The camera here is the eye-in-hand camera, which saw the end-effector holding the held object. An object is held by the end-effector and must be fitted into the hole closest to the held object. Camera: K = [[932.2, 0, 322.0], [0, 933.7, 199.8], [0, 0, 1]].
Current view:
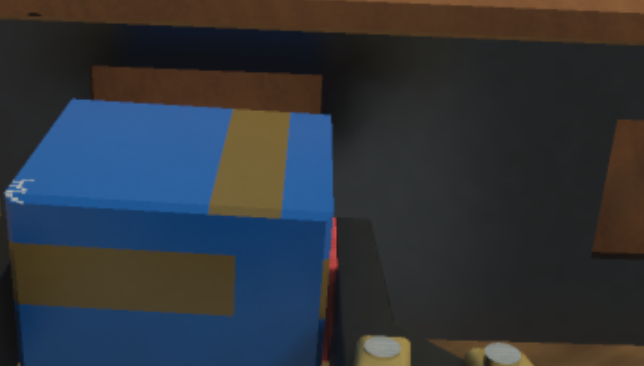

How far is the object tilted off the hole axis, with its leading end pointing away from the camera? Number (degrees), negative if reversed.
-1

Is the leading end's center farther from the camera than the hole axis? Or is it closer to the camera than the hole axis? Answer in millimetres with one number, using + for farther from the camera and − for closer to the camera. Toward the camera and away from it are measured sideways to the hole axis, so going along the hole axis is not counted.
-1.9

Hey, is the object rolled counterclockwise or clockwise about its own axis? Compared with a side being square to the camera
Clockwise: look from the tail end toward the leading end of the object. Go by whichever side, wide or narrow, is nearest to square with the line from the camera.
counterclockwise

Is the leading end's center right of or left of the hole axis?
right

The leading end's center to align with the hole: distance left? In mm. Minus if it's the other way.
0.8
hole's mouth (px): (206, 177)
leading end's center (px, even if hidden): (201, 219)
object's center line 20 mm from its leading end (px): (187, 275)
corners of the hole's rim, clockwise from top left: (88, 65), (322, 75), (312, 277), (101, 270)
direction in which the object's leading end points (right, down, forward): [0.00, -0.43, 0.90]
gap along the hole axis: 22.7 mm
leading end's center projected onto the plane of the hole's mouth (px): (212, 169)
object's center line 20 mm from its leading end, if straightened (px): (189, 275)
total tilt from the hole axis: 1 degree
